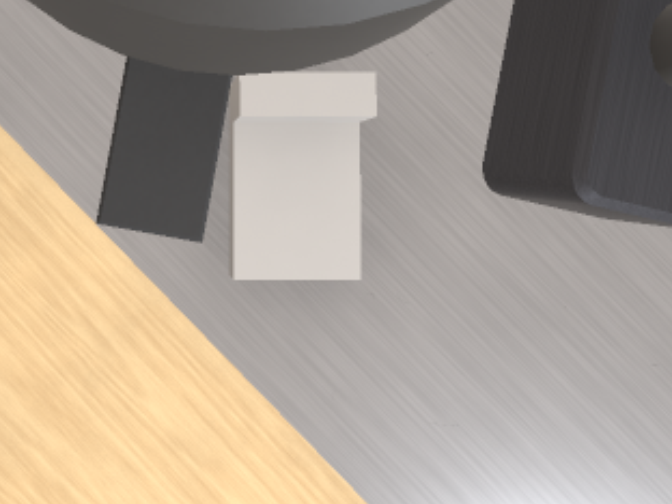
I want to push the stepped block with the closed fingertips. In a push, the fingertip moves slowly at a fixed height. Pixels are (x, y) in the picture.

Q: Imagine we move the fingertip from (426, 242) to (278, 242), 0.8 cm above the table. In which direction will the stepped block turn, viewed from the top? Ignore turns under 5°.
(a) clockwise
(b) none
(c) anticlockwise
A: a
